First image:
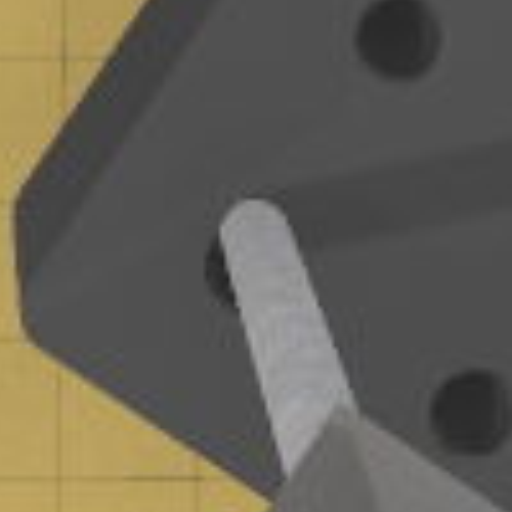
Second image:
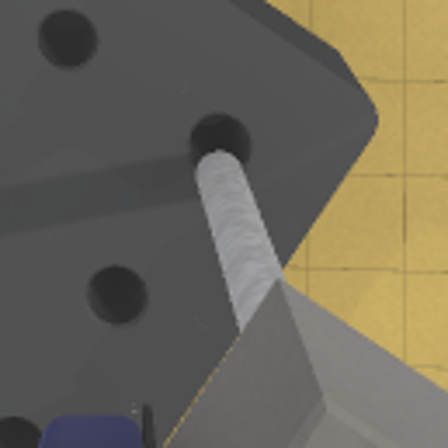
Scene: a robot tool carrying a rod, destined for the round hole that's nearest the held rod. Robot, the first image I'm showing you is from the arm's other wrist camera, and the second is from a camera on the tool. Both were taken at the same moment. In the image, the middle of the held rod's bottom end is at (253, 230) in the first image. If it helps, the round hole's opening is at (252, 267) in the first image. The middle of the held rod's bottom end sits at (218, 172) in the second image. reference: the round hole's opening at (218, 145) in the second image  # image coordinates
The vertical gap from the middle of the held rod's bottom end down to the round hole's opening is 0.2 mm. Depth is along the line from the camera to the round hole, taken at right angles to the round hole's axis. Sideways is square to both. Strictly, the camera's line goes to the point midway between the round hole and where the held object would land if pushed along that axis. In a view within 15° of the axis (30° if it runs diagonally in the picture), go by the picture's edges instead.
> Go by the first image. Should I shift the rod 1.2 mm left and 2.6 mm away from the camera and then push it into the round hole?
No. Tilt the rod's rear end 2° right, pivoting on its leading end. Then make that move, and slide it straight in.
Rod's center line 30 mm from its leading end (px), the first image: (322, 442)
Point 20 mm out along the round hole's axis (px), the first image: (306, 403)
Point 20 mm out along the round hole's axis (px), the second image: (239, 224)
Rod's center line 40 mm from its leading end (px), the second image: (288, 377)
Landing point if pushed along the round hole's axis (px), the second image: (218, 171)
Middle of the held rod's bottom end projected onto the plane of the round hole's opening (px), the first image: (253, 229)

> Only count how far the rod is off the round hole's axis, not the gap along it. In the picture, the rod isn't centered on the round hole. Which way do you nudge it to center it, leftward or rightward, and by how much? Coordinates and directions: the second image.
Rightward, 0.8 mm

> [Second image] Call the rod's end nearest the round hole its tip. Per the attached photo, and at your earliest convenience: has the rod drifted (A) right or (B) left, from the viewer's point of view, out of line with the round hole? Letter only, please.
B
